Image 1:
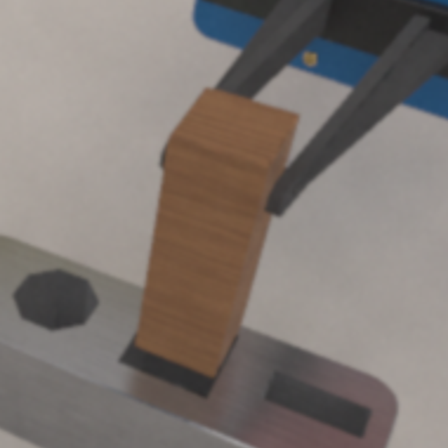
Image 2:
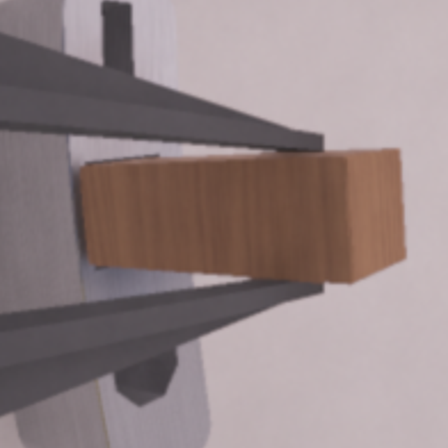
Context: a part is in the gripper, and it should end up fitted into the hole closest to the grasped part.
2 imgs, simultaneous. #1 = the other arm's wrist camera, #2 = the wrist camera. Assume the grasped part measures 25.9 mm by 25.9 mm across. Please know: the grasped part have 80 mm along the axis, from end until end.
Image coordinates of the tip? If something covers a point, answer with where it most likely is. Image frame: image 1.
[188, 335]
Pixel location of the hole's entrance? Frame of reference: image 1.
[179, 348]
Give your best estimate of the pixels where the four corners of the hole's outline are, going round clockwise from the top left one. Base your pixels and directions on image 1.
[154, 302], [239, 335], [206, 399], [117, 361]
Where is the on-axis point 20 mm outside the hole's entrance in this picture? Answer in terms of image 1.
[188, 304]
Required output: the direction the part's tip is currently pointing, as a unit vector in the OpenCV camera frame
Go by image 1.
[0.00, 0.71, 0.70]
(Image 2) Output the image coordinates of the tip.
[117, 209]
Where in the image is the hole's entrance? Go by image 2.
[128, 209]
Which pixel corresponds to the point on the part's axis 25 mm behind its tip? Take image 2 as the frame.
[184, 210]
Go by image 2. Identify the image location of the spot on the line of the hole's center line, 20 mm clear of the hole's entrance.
[179, 210]
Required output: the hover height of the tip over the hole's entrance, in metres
0.002
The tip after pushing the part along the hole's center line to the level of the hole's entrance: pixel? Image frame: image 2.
[114, 209]
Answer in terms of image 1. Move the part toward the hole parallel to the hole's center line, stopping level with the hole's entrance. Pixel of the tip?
[188, 338]
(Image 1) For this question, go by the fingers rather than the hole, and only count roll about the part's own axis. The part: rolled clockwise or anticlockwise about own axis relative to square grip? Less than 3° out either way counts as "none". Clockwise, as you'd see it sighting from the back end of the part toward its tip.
Anticlockwise
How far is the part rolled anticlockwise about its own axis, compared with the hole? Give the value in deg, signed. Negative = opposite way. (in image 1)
0
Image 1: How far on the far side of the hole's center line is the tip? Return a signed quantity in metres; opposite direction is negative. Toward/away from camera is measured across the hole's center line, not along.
0.005
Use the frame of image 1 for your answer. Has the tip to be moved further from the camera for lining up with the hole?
No
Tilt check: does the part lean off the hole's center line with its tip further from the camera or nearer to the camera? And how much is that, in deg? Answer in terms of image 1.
0°
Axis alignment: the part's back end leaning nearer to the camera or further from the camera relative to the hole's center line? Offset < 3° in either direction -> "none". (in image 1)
none
